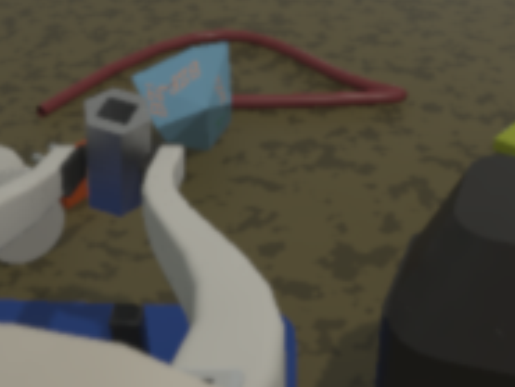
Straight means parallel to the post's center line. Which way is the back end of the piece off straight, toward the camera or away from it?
Toward the camera, by 15°.

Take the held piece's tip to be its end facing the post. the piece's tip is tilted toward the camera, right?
no

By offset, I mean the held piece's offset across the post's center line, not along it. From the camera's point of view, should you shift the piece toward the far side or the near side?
The near side

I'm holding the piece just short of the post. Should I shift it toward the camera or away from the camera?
I should shift it toward the camera.

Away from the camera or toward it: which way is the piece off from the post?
away

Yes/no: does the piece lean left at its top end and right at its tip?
no

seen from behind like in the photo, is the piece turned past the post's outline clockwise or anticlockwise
clockwise
